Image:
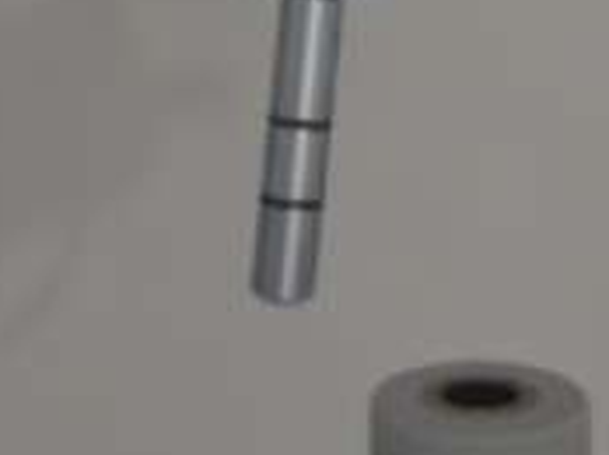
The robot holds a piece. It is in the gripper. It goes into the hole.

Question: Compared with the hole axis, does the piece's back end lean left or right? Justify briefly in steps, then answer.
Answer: Tip at (281, 301)
20 mm back along its center line: (303, 90)
If it were straight, that would be at (280, 90)
The difference has a component of 21.8 px right
At about 10.16 px/mm, that's 21.8 / 10.16 = 2.1 mm
Its back end leans asin(2.1 / 20) = 6° that way, so its tip points left
=> Right

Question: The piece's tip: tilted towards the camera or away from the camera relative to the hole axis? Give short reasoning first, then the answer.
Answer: If it were straight, the piece would be seen about 74° from end-on
It's seen about 78° from end-on
Its back end leans 78 - 74 = 4° away from the camera, so its tip points towards the camera
=> Towards

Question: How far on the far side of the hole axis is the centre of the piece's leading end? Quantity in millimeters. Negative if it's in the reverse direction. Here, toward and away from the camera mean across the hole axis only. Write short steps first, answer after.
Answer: Tip at (281, 301), hole at (479, 395)
Gap along the axis ≈ 3.3 mm
Pushed straight in, it lands at (281, 336)
Its miss has a component of 63.0 px away from the camera
Scale that way ≈ 3.67 px/mm
Offset = 63.0 / 3.67 = 17.2 mm
=> +17.2
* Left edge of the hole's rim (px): (438, 396)
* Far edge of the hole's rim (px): (476, 381)
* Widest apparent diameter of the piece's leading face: 46 px
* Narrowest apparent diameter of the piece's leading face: 11 px
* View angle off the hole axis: 71°
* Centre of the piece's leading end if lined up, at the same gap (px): (478, 355)
